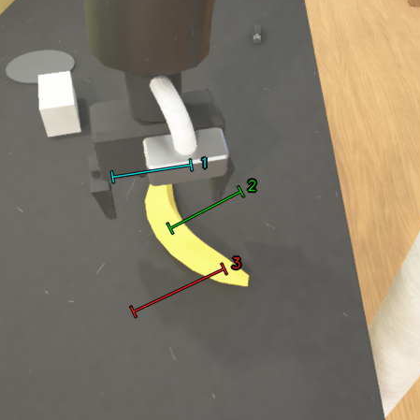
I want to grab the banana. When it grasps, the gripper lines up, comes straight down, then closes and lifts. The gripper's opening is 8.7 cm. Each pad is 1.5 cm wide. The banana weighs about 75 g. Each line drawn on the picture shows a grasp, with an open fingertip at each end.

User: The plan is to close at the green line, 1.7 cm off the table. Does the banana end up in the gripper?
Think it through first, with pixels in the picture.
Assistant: Open fingertips: [170, 228] and [240, 191]
Way in: a finger hits the banana at [163, 224].
Answer: No
